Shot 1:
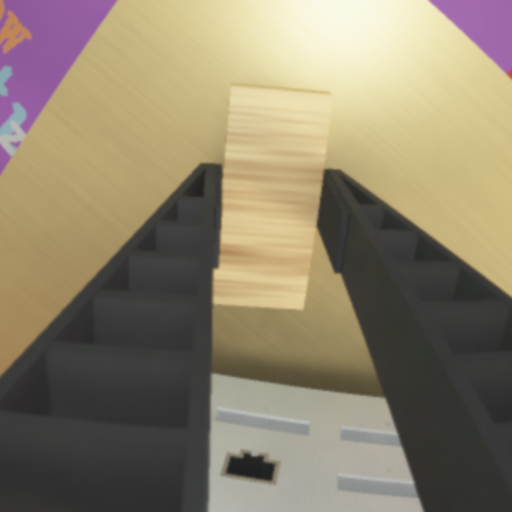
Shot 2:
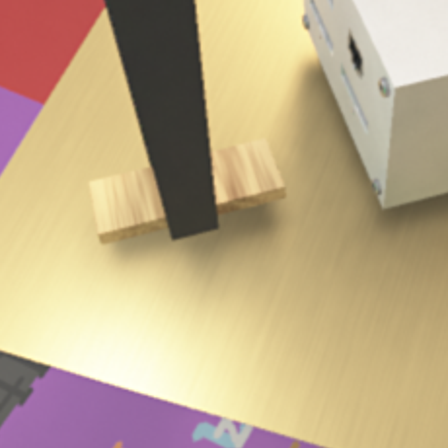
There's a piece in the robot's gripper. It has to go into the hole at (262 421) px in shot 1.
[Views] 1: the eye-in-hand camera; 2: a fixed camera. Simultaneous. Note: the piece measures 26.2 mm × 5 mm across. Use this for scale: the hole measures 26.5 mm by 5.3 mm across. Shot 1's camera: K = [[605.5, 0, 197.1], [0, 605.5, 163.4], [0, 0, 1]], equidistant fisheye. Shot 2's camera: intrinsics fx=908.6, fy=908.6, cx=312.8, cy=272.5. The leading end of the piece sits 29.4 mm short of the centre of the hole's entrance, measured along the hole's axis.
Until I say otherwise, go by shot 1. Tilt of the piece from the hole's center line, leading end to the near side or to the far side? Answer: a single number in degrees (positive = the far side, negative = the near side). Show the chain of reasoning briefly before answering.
If it were straight, the piece would be seen about 61° from end-on
It's seen about 62° from end-on
Its rear end leans 62 - 61 = 1° to the far side, so its leading end points to the near side
So: -1
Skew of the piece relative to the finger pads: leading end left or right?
left
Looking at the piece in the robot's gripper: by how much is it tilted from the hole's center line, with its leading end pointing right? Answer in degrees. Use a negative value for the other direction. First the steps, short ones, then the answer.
Leading end at (257, 303)
50 mm back along its center line: (276, 132)
If it were straight, that would be at (274, 133)
The difference has a component of 2.7 px right
At about 3.83 px/mm, that's 2.7 / 3.83 = 0.7 mm
Its rear end leans asin(0.7 / 50) = 1° that way, so its leading end points left
So: -1
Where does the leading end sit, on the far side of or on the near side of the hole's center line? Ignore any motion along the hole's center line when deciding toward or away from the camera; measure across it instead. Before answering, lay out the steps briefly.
Shot 1: leading end at (257, 303), hole at (262, 421)
Shot 2: leading end at (276, 167), hole at (353, 98)
Let g be the gap along the axis, d the offset away from shot 1's camera, and s the offset to the right in shot 1
s ≈ -5.8 mm
In shot 1 it looks 33.5 mm out along the axis: 0.77 g + 0.64 d + 0.01 s = 33.5
In shot 2 it looks 16.2 mm across the axis (down is positive): 0.7 d - 0.71 s = 16.2
Solving: g = 29.2 mm, d = 17.3 mm
So: far side
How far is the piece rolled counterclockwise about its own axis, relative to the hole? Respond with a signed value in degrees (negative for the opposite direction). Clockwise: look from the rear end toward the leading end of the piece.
12
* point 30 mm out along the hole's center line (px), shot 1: (274, 334)
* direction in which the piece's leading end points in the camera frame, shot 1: [-0.07, 0.96, 0.26]
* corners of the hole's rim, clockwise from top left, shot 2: (341, 64), (367, 122), (366, 133), (341, 75)
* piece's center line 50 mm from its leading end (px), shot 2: (129, 204)
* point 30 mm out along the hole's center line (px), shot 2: (266, 119)
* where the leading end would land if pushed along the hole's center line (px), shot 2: (359, 146)
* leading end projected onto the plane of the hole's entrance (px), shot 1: (247, 384)
